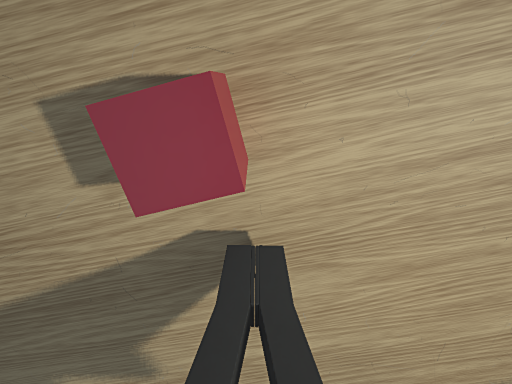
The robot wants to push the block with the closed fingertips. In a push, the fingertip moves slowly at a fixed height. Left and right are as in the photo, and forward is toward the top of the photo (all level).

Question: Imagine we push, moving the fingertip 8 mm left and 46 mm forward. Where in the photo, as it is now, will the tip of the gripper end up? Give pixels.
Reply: [232, 152]

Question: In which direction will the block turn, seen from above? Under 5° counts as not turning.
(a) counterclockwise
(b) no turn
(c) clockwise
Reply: a
